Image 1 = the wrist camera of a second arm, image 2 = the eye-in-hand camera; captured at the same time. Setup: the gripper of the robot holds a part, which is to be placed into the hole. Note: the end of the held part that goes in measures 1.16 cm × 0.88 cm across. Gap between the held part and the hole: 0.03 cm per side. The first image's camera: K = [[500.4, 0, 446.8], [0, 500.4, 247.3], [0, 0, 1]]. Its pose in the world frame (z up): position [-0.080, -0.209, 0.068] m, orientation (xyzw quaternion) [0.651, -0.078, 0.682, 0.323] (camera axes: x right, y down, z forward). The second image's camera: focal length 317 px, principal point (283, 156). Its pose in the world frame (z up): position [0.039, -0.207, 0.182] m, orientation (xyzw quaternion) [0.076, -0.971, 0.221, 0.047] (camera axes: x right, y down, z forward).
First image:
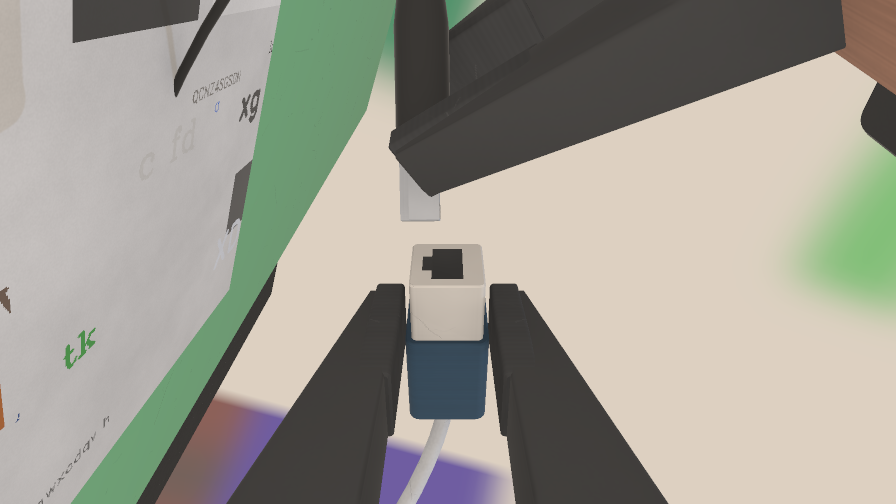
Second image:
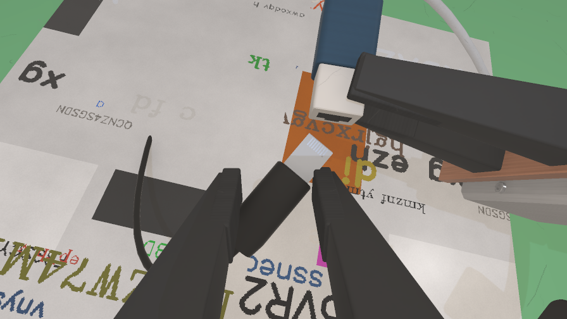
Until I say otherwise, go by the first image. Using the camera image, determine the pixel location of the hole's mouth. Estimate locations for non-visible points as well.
(447, 263)
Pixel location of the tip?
(425, 220)
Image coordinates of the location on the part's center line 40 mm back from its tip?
(422, 43)
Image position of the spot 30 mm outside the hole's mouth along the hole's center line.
(447, 140)
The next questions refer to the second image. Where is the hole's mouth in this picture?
(333, 117)
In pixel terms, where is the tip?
(320, 143)
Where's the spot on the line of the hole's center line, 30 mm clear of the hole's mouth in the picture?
(321, 198)
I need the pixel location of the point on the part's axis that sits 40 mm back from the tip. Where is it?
(251, 225)
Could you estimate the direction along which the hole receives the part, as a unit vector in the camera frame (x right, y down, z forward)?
[0.16, -0.98, 0.11]
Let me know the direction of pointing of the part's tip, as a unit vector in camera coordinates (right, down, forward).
[0.65, -0.76, 0.07]
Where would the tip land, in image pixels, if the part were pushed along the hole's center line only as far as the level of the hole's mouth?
(324, 119)
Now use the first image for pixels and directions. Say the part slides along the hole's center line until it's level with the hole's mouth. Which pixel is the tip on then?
(426, 256)
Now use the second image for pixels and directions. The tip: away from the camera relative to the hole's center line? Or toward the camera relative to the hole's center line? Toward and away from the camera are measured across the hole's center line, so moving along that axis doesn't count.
Away
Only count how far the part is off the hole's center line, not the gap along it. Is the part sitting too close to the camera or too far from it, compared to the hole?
Too far
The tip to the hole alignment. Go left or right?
Right
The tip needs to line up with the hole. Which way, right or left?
Right
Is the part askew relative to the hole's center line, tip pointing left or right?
Right
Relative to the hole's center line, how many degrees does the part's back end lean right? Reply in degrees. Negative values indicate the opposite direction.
-31
